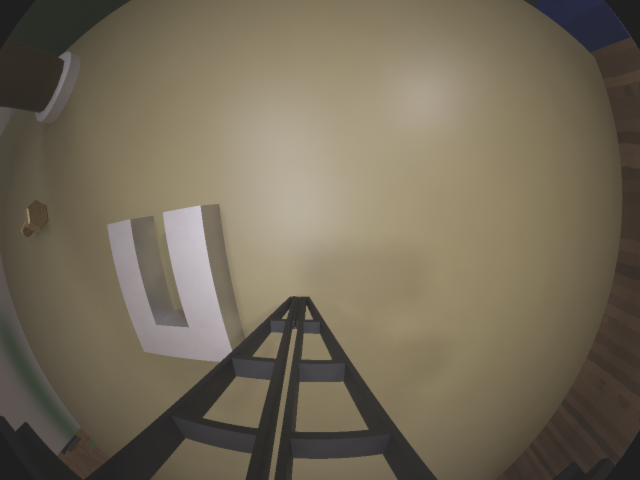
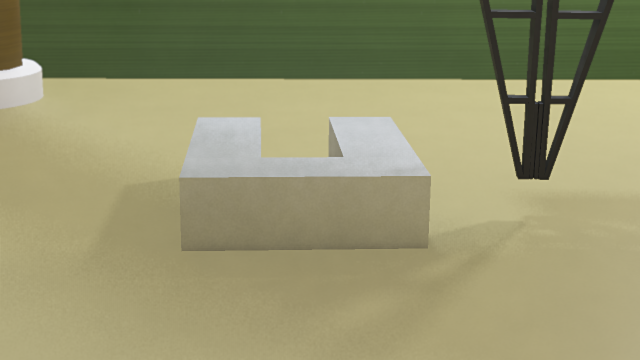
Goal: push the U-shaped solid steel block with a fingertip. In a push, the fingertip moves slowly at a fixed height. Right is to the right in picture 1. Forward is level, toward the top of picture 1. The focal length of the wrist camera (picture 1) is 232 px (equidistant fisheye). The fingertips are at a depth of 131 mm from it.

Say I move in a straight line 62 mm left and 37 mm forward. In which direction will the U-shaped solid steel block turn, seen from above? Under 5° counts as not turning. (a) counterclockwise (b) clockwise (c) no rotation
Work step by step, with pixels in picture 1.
The push goes from (299, 299) to (194, 237).
In picture 1, it goes mostly left.
The center of mass is at (173, 293).
The push's line passes above the center of mass.
Pushing left, above the center of mass, turns it counterclockwise.
Answer: a
